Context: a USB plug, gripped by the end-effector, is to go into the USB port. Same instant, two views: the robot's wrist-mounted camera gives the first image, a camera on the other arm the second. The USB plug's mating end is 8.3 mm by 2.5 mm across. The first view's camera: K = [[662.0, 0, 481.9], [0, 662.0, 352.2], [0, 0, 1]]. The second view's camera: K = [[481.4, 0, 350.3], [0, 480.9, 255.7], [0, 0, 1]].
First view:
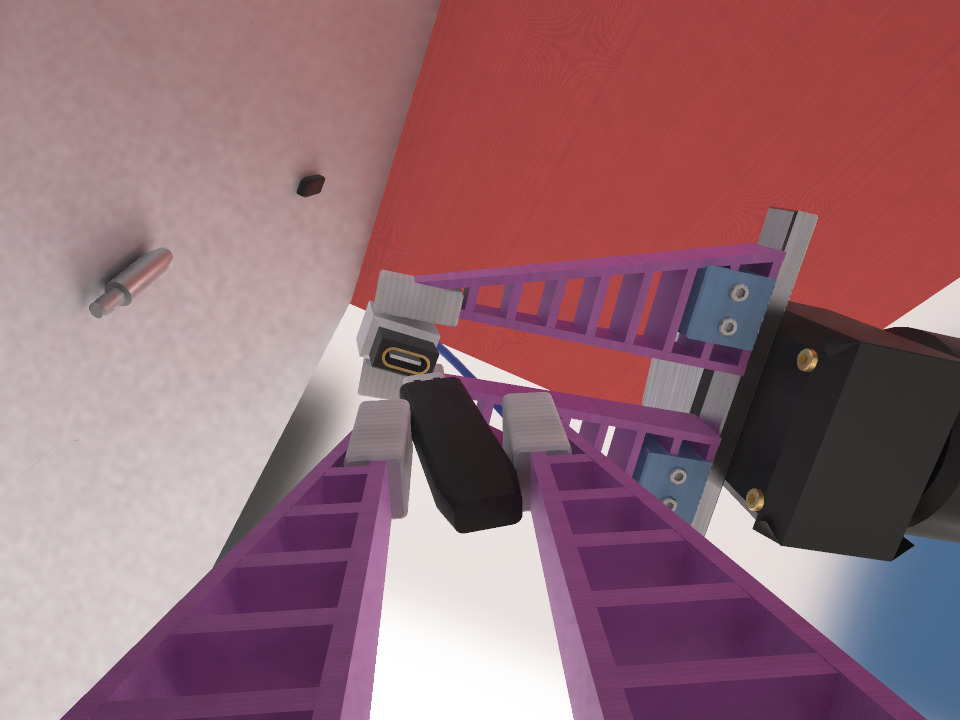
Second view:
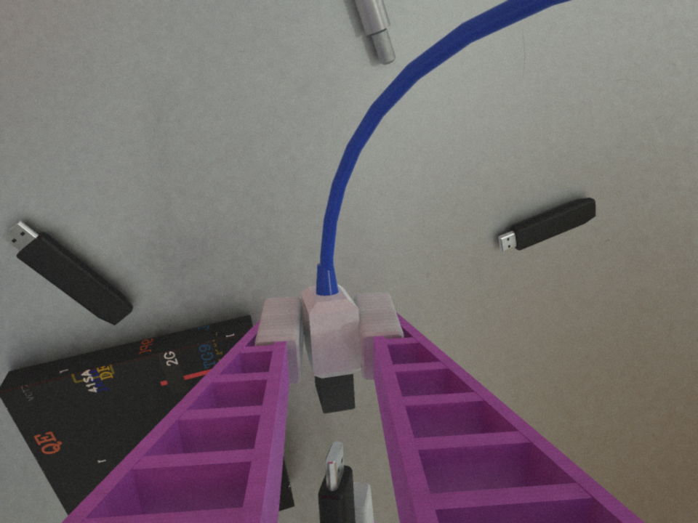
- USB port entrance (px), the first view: [406, 361]
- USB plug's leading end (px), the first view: [424, 379]
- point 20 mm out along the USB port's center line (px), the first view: [420, 399]
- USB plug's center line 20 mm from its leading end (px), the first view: [445, 424]
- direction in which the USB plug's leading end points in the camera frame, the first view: [-0.26, -0.33, 0.91]
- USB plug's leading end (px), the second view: [333, 451]
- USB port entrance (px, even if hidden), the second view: [334, 397]
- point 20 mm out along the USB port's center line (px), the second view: [339, 478]
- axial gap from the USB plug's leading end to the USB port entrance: 11.9 mm
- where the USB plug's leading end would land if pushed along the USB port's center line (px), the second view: [330, 402]
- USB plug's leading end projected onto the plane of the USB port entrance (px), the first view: [415, 358]
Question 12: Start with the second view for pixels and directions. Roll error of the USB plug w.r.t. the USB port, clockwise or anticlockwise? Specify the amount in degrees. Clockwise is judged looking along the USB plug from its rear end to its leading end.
23° anticlockwise
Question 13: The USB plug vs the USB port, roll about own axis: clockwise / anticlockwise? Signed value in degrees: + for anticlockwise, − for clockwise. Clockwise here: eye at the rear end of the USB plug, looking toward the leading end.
+23
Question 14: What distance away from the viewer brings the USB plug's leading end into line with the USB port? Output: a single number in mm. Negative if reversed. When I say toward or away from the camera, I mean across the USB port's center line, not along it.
+1.7
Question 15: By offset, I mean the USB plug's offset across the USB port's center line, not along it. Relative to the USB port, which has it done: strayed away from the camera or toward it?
toward
